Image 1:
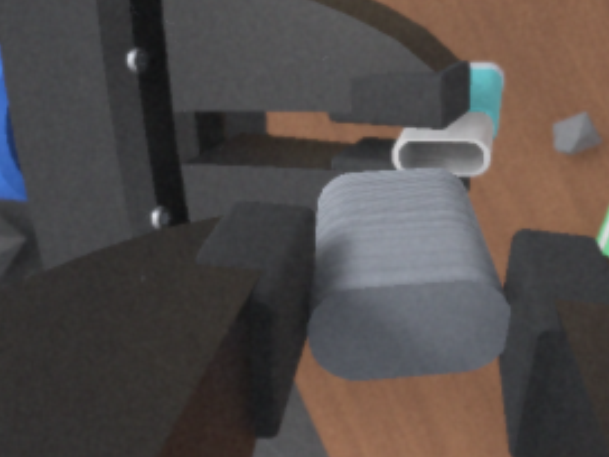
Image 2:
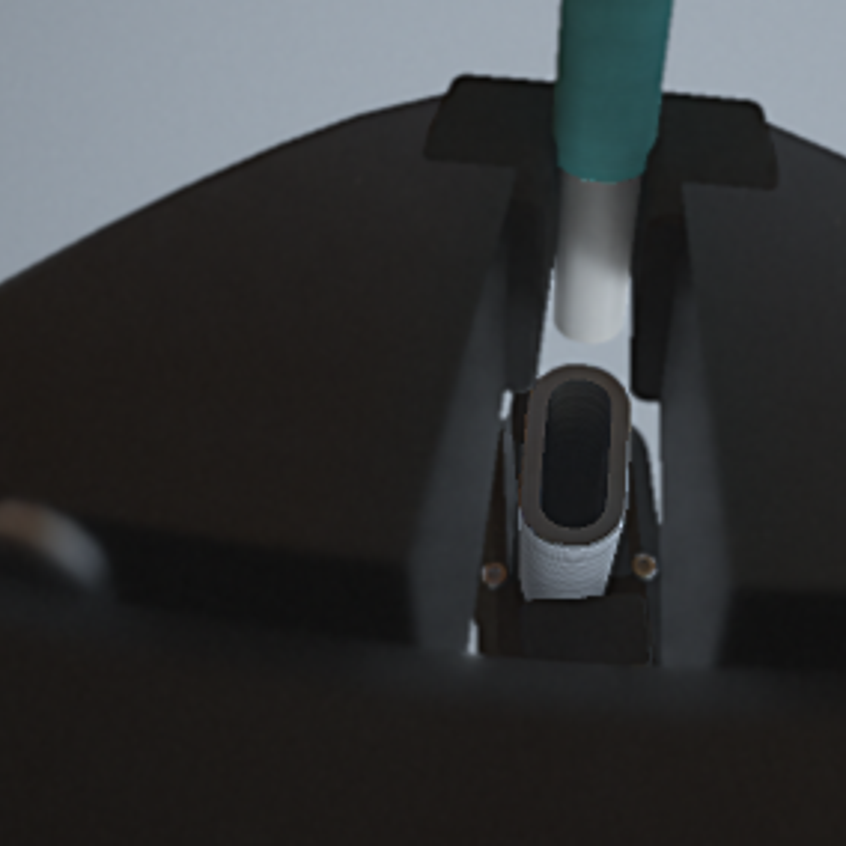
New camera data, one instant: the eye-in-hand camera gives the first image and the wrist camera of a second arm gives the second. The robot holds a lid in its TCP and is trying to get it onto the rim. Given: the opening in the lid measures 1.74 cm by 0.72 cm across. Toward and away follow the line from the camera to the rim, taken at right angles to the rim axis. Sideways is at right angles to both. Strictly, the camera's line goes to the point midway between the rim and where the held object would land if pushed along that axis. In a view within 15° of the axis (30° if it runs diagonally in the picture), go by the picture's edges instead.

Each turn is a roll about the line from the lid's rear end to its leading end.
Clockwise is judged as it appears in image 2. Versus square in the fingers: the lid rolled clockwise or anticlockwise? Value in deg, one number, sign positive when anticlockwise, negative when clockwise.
-7.5

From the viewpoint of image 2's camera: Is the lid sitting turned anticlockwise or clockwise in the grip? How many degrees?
clockwise, 7.5 deg

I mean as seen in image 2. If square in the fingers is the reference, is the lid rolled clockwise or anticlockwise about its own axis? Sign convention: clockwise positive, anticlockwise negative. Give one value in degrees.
7.5

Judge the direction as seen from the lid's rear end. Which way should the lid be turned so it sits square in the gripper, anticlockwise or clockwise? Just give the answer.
clockwise
